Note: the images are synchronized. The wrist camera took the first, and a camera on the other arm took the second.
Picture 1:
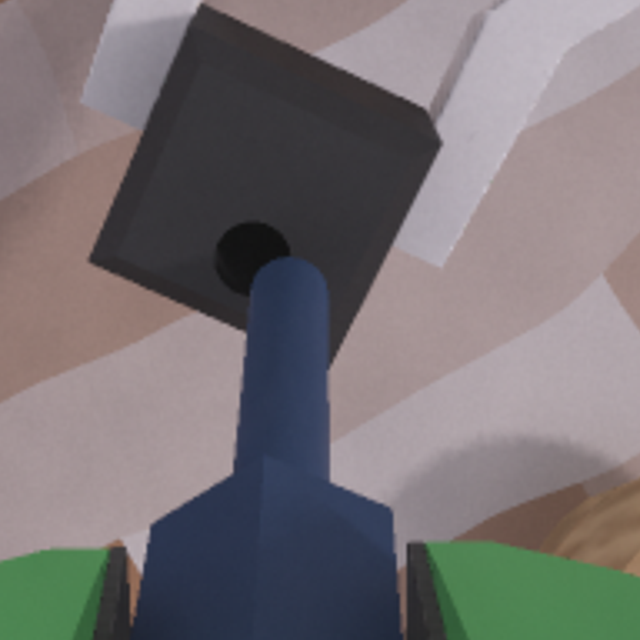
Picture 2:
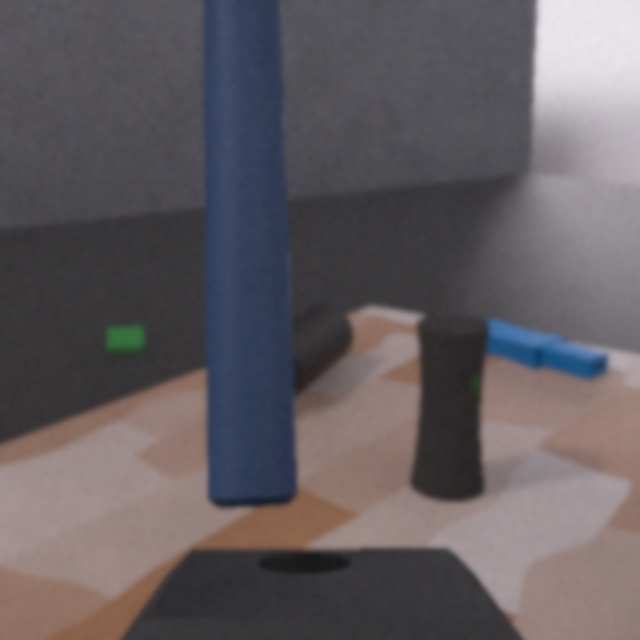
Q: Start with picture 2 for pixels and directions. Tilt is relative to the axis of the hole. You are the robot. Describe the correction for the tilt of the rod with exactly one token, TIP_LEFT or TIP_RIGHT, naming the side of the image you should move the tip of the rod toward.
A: TIP_LEFT
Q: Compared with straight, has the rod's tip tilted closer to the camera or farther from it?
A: Closer to the camera.
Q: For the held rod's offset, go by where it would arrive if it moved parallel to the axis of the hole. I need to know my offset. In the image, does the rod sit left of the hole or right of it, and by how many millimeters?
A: Left of it, 4.1 mm
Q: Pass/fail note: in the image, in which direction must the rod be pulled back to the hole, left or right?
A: Right
